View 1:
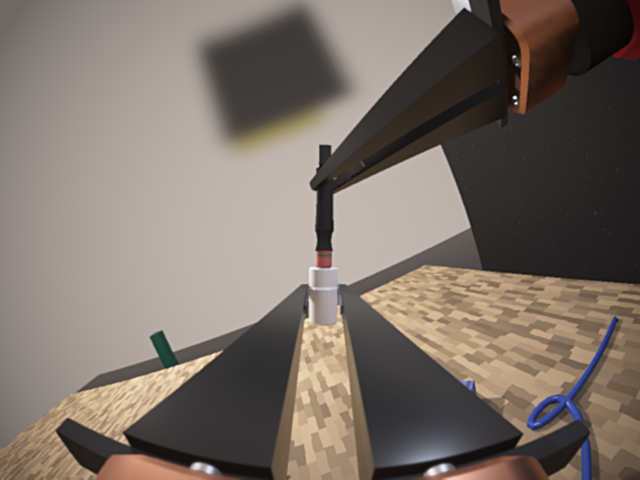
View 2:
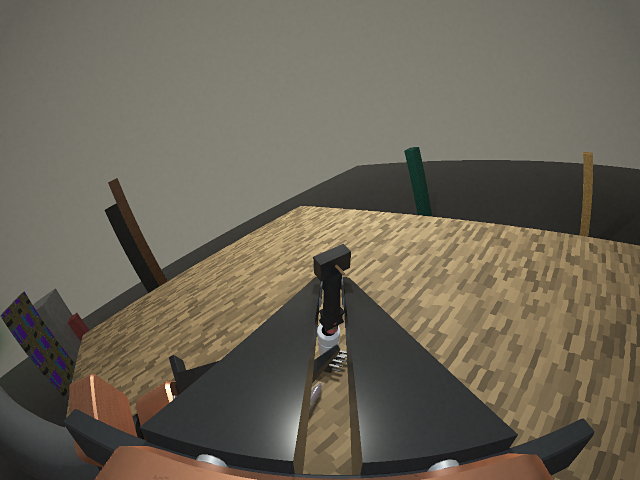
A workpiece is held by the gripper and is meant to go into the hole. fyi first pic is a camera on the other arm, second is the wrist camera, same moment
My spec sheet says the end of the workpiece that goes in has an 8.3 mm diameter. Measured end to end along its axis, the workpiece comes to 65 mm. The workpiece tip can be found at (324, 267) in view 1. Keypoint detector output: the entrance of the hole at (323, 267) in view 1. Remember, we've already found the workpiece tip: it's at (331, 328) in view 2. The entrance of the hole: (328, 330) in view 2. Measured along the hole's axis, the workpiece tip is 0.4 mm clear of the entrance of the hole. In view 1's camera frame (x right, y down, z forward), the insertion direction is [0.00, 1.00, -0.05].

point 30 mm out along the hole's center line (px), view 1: (324, 210)
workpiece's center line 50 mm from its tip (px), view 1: (325, 175)
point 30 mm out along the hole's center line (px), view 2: (328, 301)
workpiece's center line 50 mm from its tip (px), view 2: (332, 275)
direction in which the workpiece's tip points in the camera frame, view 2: [0.02, 0.77, 0.64]
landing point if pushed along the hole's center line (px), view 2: (331, 328)
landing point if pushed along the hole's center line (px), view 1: (324, 267)
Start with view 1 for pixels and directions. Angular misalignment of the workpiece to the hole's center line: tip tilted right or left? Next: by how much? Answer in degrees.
0 degrees
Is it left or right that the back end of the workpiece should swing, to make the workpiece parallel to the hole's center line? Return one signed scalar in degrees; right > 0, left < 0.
0
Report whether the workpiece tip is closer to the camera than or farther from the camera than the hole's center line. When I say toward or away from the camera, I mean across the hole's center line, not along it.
farther
